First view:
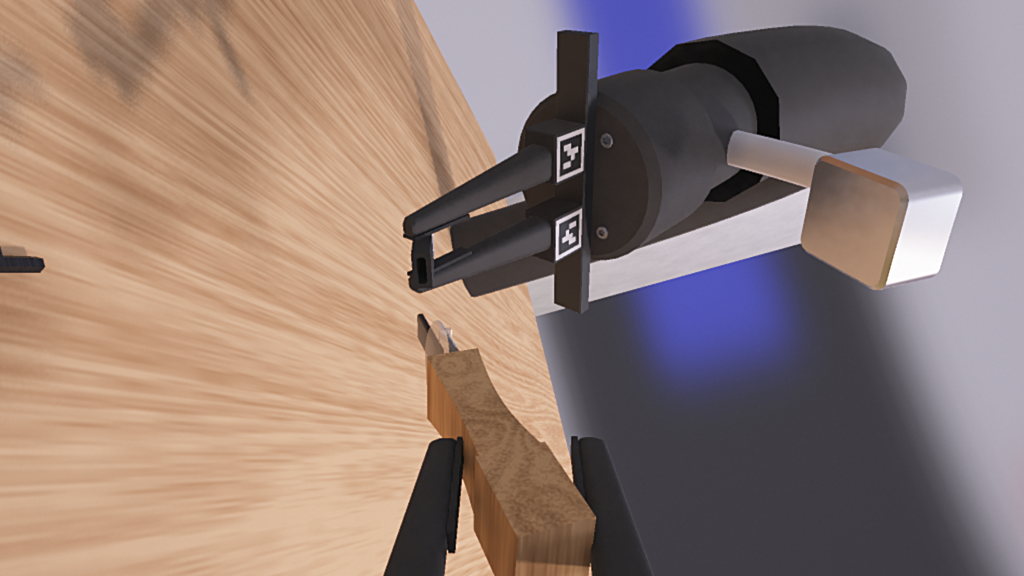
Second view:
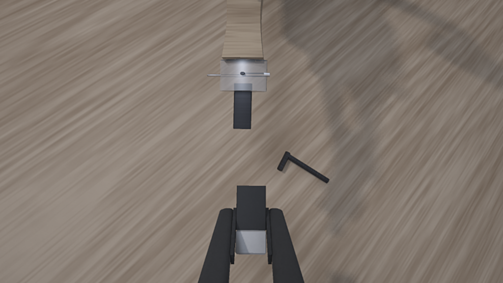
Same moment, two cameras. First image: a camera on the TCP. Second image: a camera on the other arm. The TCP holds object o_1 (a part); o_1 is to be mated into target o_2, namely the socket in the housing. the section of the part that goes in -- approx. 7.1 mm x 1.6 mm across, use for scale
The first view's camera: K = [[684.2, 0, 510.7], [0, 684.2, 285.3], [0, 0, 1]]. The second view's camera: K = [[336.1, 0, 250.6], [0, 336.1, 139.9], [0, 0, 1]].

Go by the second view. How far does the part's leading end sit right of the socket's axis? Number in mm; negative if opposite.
-4
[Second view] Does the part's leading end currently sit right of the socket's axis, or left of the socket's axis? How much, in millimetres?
4 mm left
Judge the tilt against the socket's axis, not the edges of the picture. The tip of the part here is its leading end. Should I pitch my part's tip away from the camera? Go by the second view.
No.
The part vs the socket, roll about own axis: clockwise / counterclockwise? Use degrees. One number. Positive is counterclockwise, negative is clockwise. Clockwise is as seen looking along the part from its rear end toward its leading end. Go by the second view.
-3.5
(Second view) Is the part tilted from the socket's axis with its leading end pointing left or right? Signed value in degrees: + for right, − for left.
-0.6
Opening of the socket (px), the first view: [421, 270]
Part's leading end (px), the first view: [420, 325]
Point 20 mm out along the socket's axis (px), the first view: [418, 306]
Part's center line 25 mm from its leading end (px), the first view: [449, 379]
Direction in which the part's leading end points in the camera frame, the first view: [-0.37, -0.41, 0.83]
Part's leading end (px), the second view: [242, 129]
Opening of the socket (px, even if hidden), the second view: [251, 186]
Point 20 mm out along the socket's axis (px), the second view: [252, 135]
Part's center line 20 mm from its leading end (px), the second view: [243, 77]
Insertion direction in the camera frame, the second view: [-0.01, 0.96, -0.27]
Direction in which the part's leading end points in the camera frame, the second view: [-0.02, 1.00, 0.02]
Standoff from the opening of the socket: 22 mm
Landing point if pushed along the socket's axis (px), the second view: [241, 186]
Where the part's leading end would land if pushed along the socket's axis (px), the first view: [423, 283]
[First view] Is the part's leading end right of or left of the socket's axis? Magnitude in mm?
1 mm right
